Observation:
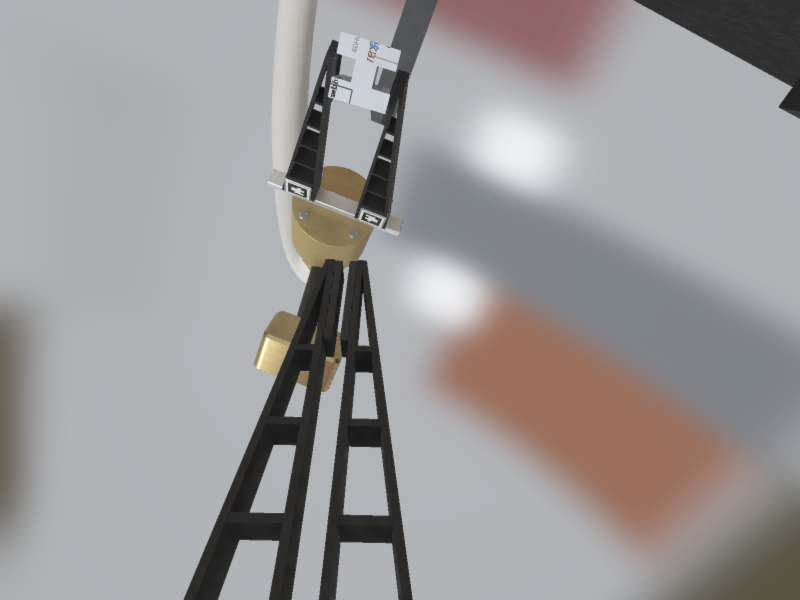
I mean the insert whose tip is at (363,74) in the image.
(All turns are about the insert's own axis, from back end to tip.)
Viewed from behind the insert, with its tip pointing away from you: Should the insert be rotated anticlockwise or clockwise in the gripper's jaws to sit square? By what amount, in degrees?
Anticlockwise, 6 degrees
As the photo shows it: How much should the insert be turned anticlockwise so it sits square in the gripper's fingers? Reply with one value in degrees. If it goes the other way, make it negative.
-6
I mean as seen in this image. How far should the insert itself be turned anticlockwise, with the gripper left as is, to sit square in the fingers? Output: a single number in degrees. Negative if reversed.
-6
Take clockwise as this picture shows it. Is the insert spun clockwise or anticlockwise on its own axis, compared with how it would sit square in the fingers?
Anticlockwise
